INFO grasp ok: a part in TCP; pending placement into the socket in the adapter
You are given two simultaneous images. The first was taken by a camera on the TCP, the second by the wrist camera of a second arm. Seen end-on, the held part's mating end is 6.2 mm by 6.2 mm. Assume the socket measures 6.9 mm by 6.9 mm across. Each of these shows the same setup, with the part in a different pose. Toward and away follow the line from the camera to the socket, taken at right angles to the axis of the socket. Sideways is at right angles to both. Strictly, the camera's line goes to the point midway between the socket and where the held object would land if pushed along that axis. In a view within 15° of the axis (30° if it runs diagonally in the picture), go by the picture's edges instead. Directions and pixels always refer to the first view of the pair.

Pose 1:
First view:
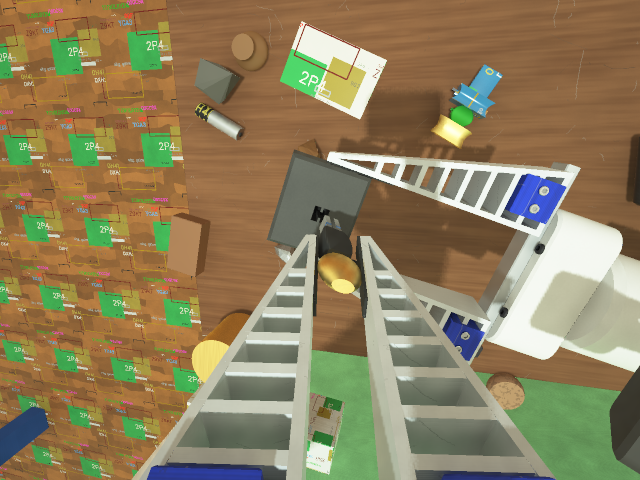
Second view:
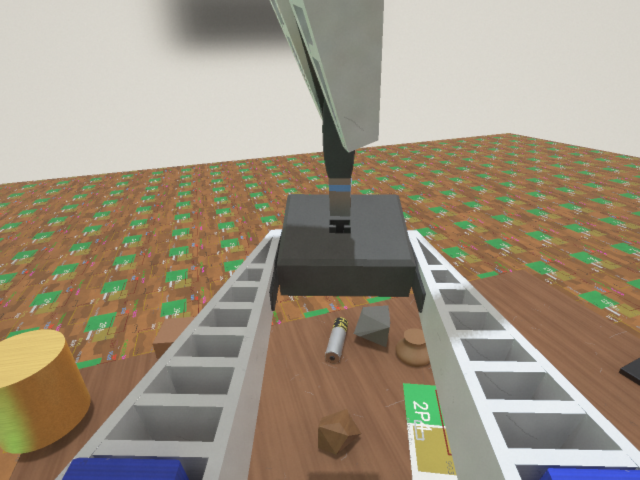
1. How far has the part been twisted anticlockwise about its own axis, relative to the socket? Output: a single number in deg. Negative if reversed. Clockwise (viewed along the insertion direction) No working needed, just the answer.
-4

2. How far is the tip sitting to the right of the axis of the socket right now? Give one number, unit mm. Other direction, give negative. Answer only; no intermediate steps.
3
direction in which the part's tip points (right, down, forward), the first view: [-0.05, -0.37, 0.93]
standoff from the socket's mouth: 9 mm

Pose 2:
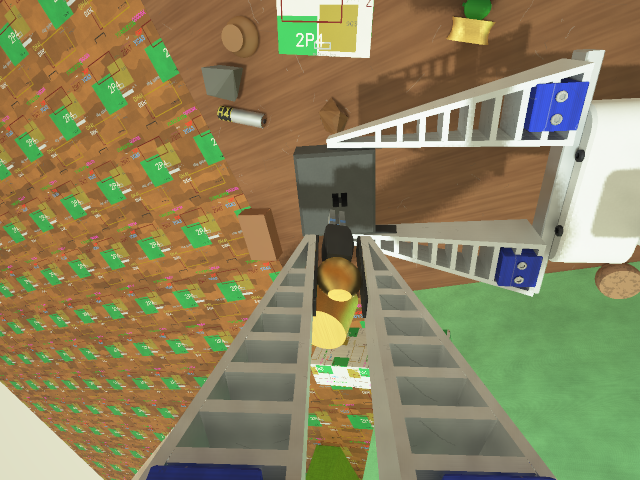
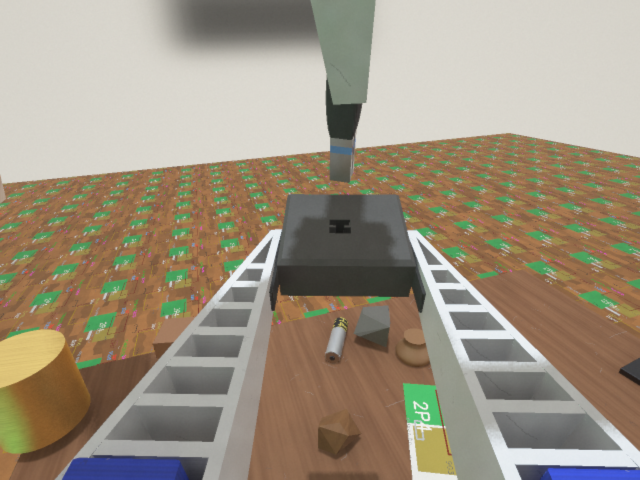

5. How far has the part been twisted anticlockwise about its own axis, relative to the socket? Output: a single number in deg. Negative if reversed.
-13

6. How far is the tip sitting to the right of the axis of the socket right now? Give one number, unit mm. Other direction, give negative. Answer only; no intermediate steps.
-2
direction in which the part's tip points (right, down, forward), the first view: [0.02, -0.48, 0.88]
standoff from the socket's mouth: 18 mm

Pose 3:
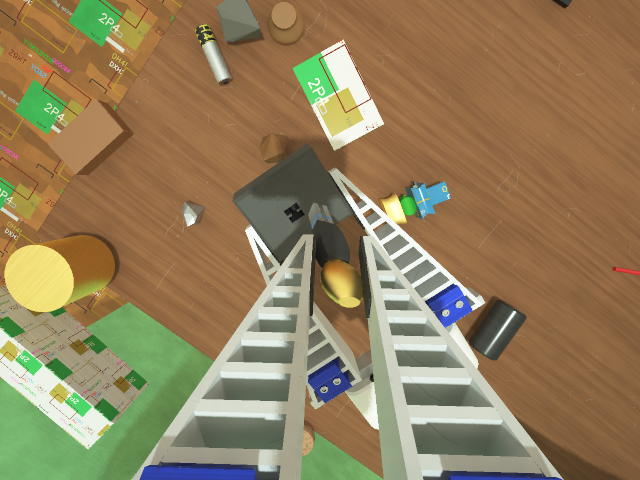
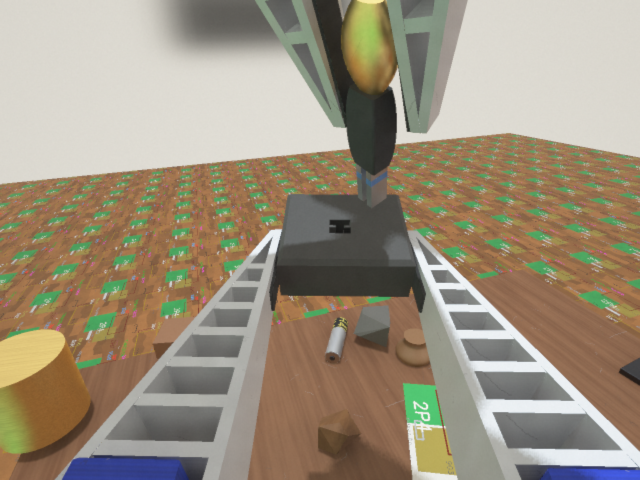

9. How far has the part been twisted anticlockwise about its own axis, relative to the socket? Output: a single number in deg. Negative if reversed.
38

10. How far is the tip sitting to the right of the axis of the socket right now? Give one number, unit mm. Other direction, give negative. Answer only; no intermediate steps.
10
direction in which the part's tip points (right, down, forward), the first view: [-0.18, -0.57, 0.80]
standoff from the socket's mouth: 12 mm

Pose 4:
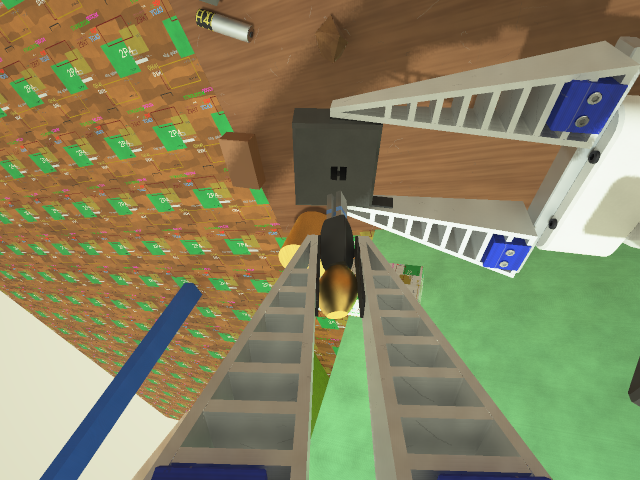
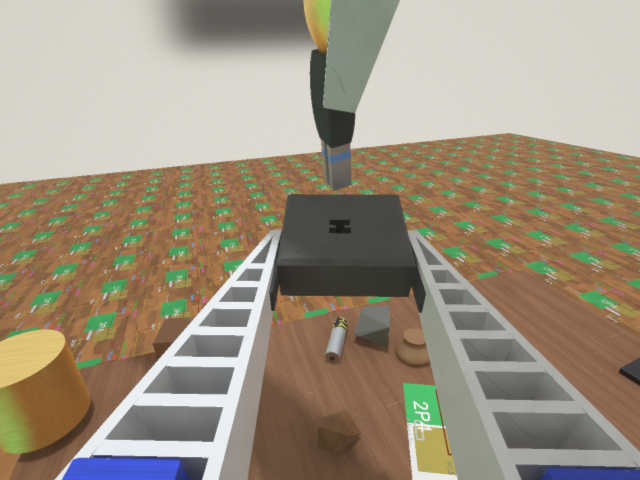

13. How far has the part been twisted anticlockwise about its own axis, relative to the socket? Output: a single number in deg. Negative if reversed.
26

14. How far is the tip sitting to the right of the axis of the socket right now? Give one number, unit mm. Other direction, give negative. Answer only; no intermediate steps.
-1
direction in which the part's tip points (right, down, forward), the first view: [0.03, -0.75, 0.67]
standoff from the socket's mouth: 16 mm

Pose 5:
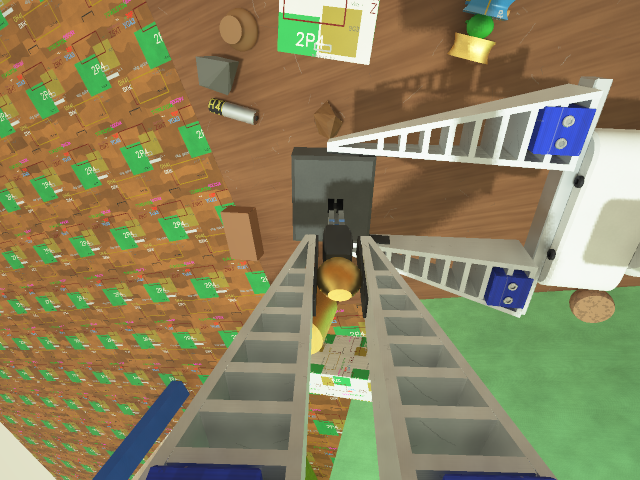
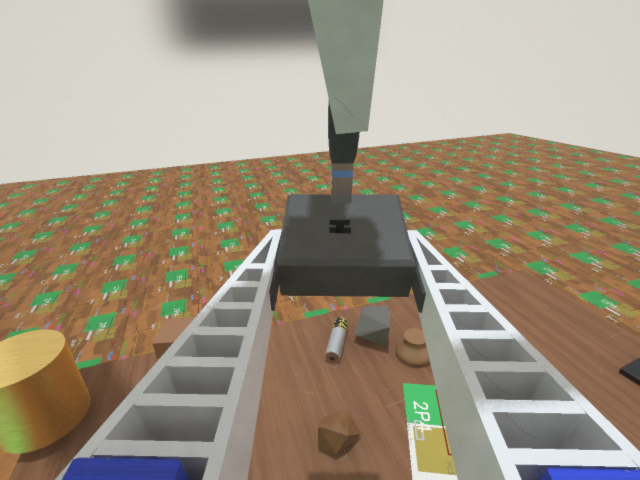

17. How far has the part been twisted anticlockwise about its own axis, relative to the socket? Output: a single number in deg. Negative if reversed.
0

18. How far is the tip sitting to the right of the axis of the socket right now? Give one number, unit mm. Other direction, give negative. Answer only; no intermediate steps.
0
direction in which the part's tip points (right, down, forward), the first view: [0.02, -0.48, 0.88]
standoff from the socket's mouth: 12 mm
